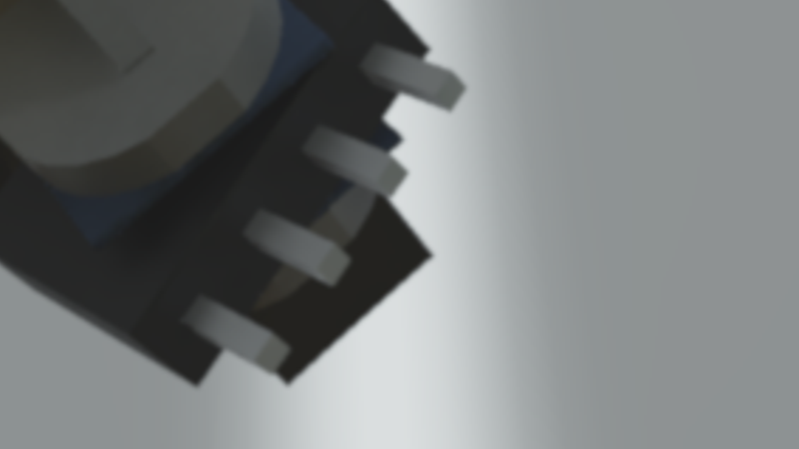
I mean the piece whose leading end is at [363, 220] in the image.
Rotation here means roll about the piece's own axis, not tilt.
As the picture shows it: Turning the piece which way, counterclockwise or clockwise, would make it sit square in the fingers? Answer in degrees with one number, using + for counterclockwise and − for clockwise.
-5

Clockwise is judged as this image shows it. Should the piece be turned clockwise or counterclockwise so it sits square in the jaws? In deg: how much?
5° clockwise
